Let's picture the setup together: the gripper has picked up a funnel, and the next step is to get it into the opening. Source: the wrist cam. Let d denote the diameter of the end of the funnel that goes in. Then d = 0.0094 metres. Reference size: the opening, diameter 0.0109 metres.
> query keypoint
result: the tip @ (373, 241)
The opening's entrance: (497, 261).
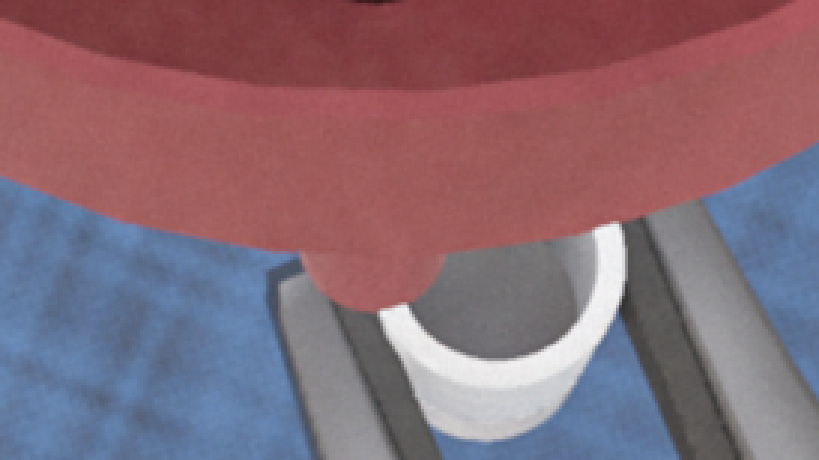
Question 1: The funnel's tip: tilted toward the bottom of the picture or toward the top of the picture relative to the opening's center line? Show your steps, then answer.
Tip at (373, 241)
20 mm back along its center line: (373, 91)
If it were straight, that would be at (363, 185)
The difference has a component of 95.4 px toward the top of the picture
At about 22.25 px/mm, that's 95.4 / 22.25 = 4.3 mm
Its rear end leans asin(4.3 / 20) = 12° that way, so its tip points toward the bottom of the picture
So: Down
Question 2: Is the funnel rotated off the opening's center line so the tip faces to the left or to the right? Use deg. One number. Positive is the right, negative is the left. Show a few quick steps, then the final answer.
Tip at (373, 241)
20 mm back along its center line: (373, 91)
If it were straight, that would be at (363, 185)
The difference has a component of 10.2 px to the right
At about 22.49 px/mm, that's 10.2 / 22.49 = 0.5 mm
Its rear end leans asin(0.5 / 20) = 1° that way, so its tip points to the left
So: -1
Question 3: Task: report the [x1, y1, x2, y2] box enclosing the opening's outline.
[395, 160, 599, 362]
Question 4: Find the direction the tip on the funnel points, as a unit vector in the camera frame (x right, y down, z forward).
[0.03, 0.30, 0.95]
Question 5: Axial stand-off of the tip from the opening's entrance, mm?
Can't tell exactly when looking along the axis: about 1 to 19 mm. A side view would help.
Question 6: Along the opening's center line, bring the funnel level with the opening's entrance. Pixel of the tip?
(376, 262)
